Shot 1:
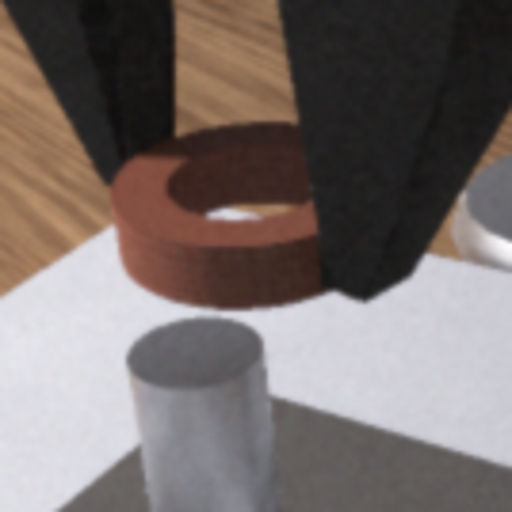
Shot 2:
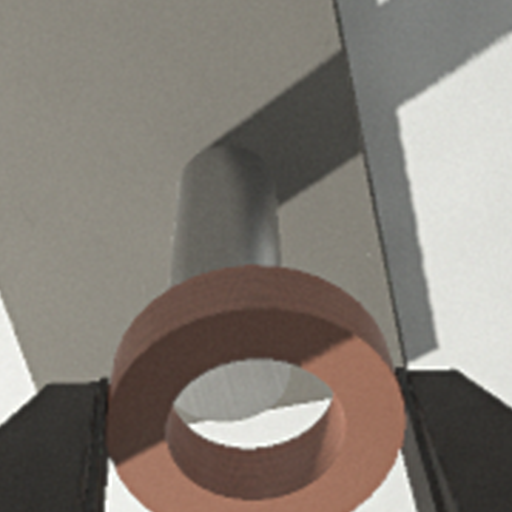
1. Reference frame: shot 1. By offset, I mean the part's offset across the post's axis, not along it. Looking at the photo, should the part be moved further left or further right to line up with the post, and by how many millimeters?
Further left, 7.3 mm

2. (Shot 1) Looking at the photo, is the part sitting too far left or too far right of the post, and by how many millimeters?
Too far right, 7.3 mm

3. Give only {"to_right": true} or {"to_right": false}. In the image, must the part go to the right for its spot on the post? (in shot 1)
{"to_right": false}

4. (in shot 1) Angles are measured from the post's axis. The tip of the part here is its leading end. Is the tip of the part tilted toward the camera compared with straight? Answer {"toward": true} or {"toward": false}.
{"toward": false}

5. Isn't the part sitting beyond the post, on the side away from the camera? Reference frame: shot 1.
Yes

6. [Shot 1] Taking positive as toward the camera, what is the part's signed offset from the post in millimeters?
-2.1 mm
